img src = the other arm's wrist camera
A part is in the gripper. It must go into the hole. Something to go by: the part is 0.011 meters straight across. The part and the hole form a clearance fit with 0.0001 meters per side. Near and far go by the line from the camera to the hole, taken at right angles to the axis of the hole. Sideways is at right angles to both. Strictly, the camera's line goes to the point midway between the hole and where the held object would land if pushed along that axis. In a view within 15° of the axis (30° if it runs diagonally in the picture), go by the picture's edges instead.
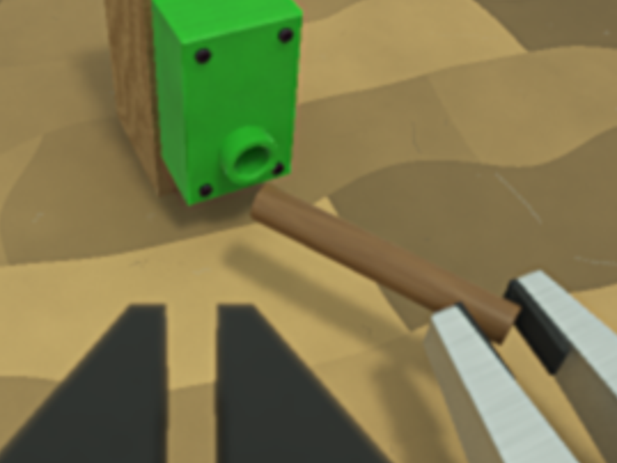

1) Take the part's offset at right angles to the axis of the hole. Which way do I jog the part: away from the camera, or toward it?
away
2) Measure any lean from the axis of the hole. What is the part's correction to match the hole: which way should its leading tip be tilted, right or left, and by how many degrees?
Right, 29.2 degrees
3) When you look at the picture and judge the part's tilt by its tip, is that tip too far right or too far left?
The tip is too far left.
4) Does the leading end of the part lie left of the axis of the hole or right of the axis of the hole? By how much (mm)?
left, 3.9 mm
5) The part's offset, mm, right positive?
-3.9 mm
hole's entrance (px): (253, 162)
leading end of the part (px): (261, 201)
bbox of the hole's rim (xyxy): [235, 147, 270, 177]
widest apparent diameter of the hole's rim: 39 px
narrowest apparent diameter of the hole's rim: 25 px
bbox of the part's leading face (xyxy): [250, 183, 272, 220]
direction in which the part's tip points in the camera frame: [-0.80, -0.41, 0.44]
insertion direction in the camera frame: [-0.37, -0.67, 0.65]
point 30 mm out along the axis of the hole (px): (299, 235)
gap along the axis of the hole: 16.2 mm
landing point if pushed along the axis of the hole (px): (237, 163)
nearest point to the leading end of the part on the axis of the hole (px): (277, 200)
